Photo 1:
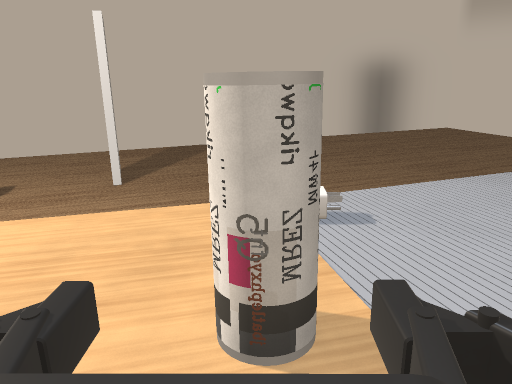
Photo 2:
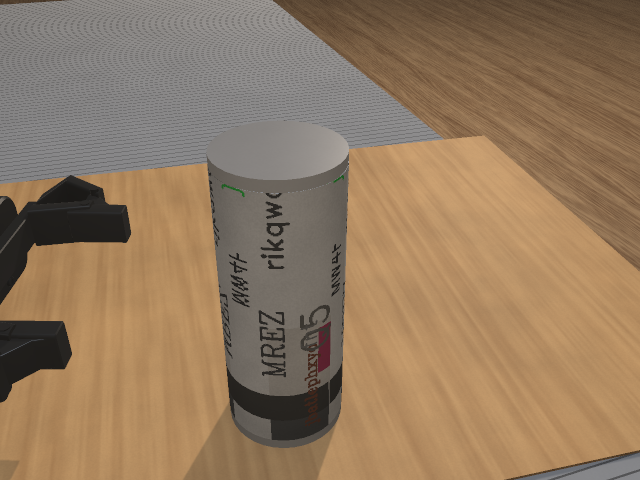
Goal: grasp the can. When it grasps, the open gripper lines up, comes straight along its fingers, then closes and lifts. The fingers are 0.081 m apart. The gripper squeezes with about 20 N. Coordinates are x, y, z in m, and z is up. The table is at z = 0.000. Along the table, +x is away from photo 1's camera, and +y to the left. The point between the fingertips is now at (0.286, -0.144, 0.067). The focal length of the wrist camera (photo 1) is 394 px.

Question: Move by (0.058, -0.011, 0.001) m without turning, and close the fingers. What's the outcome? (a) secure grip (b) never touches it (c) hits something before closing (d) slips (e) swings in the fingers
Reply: d

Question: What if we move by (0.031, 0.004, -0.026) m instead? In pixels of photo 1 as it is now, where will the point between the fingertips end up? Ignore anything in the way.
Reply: (230, 320)

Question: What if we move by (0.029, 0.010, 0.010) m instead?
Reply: (209, 238)

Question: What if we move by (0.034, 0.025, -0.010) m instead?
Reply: (173, 280)

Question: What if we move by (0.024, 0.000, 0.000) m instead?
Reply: (236, 268)

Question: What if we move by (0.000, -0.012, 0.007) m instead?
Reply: (274, 284)

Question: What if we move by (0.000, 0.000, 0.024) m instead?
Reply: (230, 229)

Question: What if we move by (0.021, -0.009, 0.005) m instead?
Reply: (261, 259)
